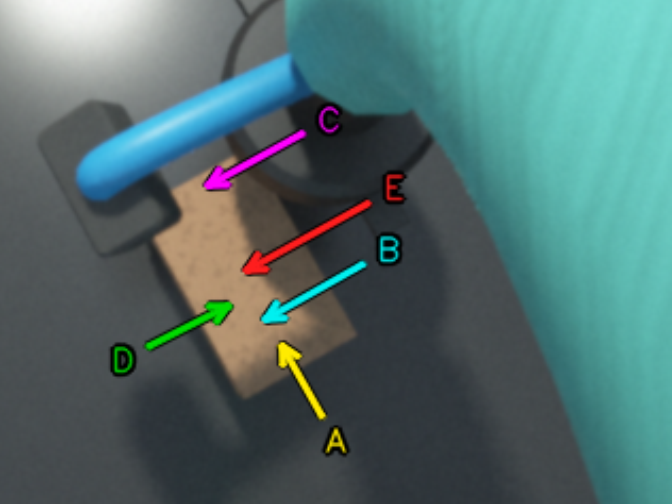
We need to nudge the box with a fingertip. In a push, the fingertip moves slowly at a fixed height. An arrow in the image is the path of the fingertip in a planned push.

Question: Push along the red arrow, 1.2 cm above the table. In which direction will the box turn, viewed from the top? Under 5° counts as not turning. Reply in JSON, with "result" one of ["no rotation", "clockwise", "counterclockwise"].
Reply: {"result": "no rotation"}
